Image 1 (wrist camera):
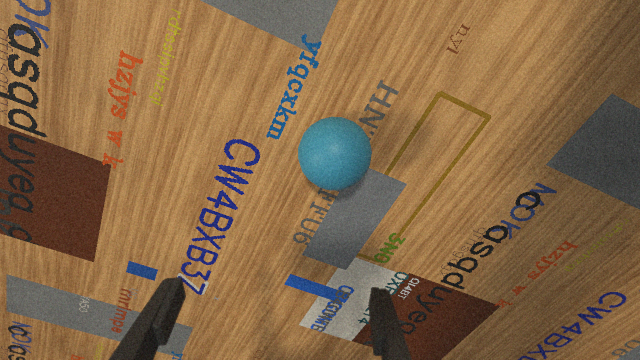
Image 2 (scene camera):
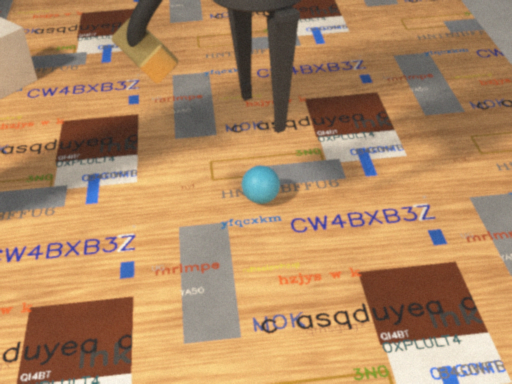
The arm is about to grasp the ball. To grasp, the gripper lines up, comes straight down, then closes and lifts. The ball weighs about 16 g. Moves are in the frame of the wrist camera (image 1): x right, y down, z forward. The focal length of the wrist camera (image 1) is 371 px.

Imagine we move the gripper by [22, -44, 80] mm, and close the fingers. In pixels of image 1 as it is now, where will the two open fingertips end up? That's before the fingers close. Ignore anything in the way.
[285, 154] and [392, 159]

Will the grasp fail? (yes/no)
no

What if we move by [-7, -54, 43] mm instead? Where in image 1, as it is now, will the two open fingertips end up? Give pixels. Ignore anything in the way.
[205, 122] and [337, 129]

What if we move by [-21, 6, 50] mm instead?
[178, 266] and [305, 272]

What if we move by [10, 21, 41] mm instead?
[246, 308] and [380, 315]

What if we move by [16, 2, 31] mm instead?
[257, 269] and [401, 276]

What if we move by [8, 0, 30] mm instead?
[234, 262] and [379, 269]

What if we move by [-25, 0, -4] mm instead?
[89, 290] and [282, 300]

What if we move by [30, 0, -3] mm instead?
[286, 288] and [475, 298]
